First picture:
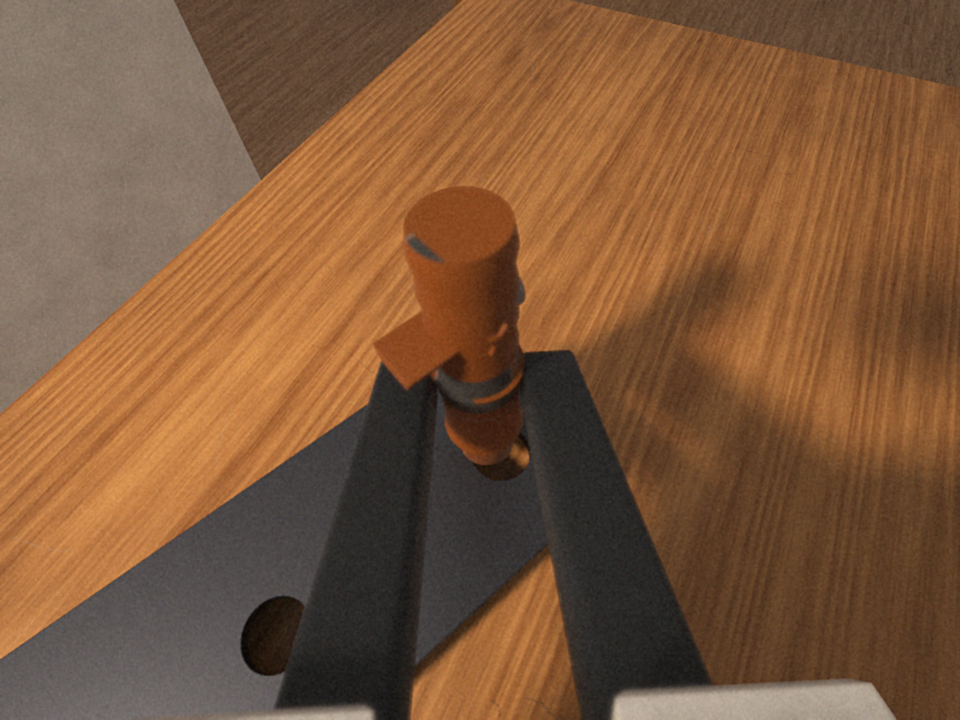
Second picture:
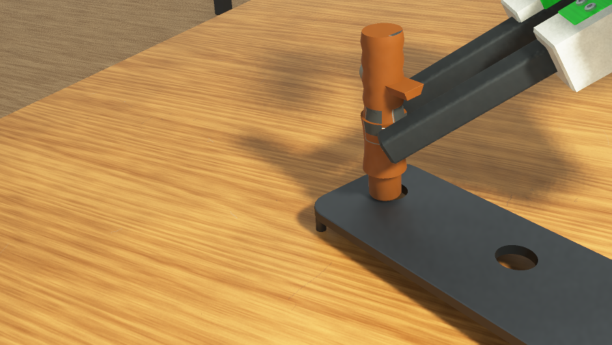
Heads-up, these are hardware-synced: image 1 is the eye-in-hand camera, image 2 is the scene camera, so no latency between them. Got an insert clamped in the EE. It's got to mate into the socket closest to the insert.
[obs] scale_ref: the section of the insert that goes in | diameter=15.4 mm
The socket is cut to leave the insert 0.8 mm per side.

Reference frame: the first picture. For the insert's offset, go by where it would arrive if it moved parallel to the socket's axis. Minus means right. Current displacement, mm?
3.9 mm
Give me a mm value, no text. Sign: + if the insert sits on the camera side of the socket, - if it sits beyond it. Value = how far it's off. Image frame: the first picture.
-2.8
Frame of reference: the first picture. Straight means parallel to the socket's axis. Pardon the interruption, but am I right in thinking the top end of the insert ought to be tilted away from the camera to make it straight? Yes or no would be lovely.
No
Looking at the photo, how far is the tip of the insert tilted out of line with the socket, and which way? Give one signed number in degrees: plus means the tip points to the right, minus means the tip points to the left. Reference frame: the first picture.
2.5°
